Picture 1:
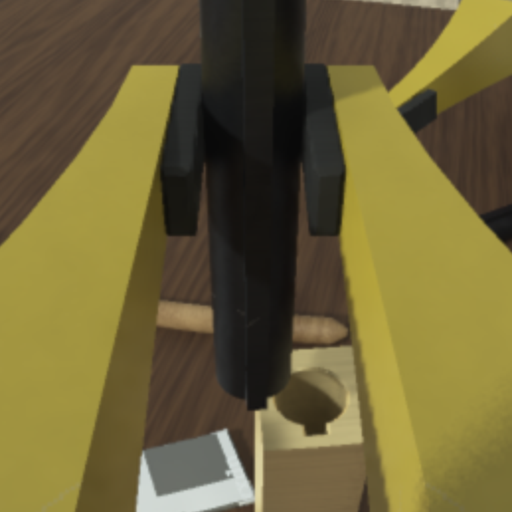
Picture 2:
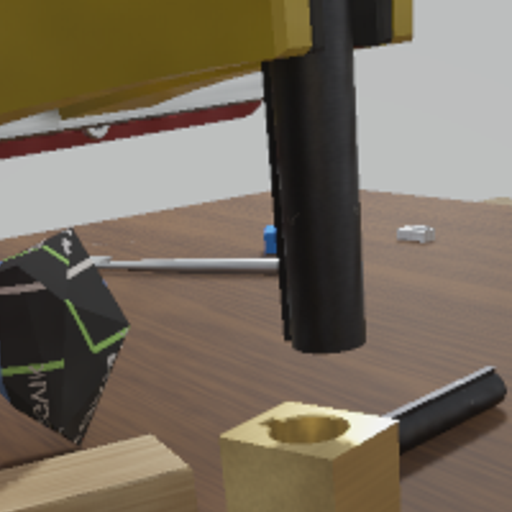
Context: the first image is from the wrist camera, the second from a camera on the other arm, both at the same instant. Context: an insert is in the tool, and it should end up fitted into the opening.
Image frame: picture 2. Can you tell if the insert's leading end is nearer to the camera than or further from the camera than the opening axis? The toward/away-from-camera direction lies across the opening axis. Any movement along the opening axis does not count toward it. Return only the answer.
further
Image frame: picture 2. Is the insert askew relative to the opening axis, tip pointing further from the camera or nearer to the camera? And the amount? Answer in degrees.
0 deg
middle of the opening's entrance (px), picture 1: (311, 395)
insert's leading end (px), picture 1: (253, 371)
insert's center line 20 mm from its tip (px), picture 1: (253, 242)
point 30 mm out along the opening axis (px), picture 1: (326, 210)
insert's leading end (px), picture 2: (329, 343)
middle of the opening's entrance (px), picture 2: (308, 428)
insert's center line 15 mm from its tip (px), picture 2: (320, 207)
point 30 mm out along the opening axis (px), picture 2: (287, 144)
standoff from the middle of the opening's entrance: 7.7 mm
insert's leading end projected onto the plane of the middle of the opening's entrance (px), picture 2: (333, 406)
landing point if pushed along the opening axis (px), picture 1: (253, 409)
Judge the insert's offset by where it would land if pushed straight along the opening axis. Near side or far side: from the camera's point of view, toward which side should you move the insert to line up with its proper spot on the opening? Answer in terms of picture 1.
Far side
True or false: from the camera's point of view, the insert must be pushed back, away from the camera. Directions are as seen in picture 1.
True
